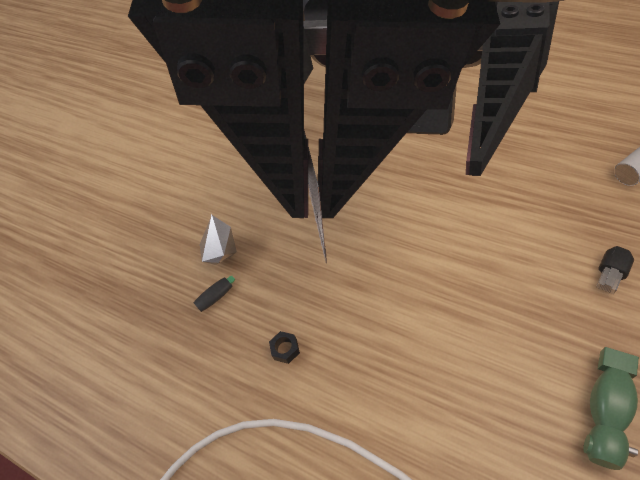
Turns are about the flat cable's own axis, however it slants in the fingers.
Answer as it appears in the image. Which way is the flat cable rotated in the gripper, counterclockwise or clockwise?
Counterclockwise

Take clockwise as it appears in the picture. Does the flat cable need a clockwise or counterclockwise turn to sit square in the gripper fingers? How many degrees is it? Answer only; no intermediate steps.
Clockwise, 12°

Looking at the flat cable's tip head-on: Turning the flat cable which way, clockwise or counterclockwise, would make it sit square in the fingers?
Counterclockwise
